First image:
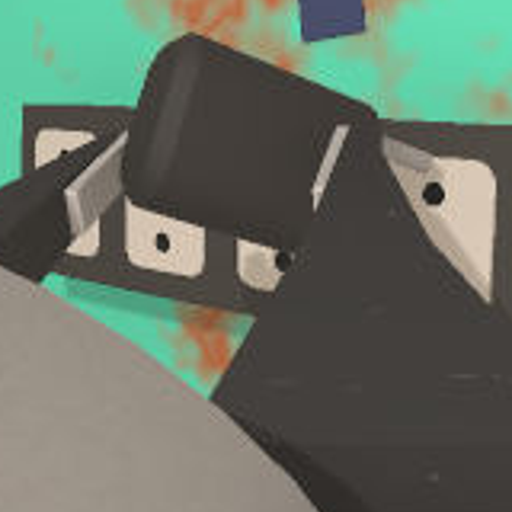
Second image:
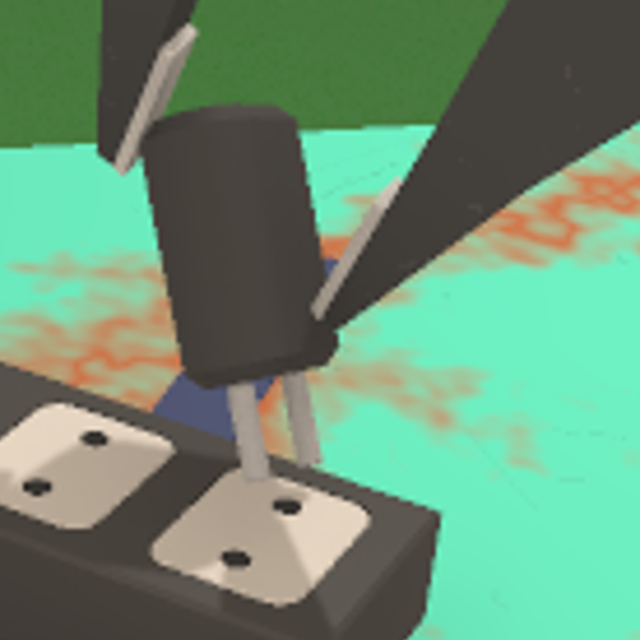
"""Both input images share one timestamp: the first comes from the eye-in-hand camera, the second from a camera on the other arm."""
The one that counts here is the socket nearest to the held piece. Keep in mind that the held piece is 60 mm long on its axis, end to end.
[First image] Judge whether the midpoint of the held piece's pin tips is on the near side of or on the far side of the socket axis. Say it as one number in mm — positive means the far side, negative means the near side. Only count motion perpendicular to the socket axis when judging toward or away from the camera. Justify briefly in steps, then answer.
The first image: tip at (416, 208), socket at (432, 238)
The second image: tip at (285, 473), socket at (262, 532)
Let g be the gap along the axis, d the offset away from the first image's camera, and s the offset downward in the first image
s ≈ -6.8 mm
In the first image it looks 1.4 mm out along the axis: 0.45 g + 0.89 d + 0.03 s = 1.4
In the second image it looks 10.1 mm out along the axis: 0.83 g + 0.05 d - 0.55 s = 10.1
Solving: g = 7.8 mm, d = -2.1 mm
=> -2.1
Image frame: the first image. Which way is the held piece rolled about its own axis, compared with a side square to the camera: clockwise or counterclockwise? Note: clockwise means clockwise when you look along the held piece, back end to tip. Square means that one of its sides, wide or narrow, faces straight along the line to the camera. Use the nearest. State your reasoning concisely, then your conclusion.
Across its tip, its midline runs from (402, 263) to (430, 154)
Square to the camera, that would run from (397, 262) to (435, 155)
So it's rolled about 9° counterclockwise
=> counterclockwise
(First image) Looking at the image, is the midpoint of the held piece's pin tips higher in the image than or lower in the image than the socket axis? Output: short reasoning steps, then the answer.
Tip at (416, 208), socket at (432, 238)
Gap along the axis ≈ 7.8 mm
Pushed straight in, it lands at (433, 205)
Its miss has a component of 32.1 px toward the top of the picture
Scale that way ≈ 4.72 px/mm
Offset = 32.1 / 4.72 = 6.8 mm
=> higher
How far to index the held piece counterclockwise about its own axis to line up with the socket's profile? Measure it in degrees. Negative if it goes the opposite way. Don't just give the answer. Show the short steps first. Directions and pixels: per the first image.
Across its tip, its midline runs from (402, 263) to (430, 154)
Matched to the socket, that would run from (402, 263) to (430, 154)
So it's rolled about 0°
=> 0
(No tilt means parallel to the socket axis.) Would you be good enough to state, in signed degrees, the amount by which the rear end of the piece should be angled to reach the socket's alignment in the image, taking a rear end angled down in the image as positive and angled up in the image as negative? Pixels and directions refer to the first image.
+26°
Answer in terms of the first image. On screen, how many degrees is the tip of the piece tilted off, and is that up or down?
26°, down
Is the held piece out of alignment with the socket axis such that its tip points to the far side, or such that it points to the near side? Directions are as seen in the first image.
near side
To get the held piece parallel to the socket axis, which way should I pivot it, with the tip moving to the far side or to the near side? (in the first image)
far side
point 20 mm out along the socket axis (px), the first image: (386, 251)
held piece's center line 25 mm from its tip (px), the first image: (314, 173)
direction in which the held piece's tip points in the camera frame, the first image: [0.76, 0.31, 0.57]
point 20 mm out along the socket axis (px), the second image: (273, 429)
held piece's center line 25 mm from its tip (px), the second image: (256, 325)
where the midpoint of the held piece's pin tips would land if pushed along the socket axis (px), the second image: (280, 512)
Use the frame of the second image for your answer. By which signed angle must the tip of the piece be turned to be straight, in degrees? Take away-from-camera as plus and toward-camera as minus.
+29°
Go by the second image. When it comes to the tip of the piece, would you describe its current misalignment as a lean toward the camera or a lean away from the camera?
Toward
